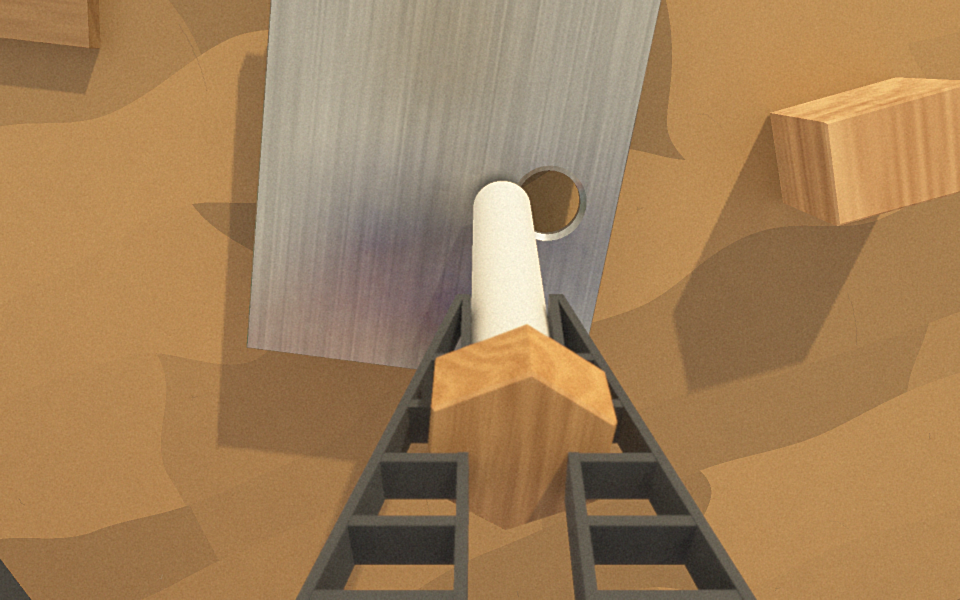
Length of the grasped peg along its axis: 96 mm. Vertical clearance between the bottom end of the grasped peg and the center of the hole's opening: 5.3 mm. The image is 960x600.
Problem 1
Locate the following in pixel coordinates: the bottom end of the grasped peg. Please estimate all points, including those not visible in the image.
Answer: (501, 208)

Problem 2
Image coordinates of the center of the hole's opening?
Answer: (548, 203)

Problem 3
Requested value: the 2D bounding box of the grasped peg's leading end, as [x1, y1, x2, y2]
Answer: [473, 181, 530, 234]

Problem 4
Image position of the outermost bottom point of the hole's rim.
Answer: (548, 235)

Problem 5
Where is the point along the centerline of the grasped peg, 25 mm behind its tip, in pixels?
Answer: (504, 250)

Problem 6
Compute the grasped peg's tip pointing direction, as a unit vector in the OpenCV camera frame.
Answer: [0.00, -0.50, 0.87]

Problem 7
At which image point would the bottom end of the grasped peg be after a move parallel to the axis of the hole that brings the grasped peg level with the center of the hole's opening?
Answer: (500, 204)

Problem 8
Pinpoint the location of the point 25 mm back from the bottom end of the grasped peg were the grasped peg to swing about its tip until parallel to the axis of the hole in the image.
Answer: (509, 228)

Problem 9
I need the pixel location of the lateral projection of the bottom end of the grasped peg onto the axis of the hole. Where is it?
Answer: (551, 207)

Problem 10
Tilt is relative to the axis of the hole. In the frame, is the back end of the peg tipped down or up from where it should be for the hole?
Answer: down

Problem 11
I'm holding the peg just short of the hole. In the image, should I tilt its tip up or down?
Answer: Down

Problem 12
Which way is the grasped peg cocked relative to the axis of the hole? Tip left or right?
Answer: Right

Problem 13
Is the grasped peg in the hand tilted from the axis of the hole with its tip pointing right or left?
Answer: Right
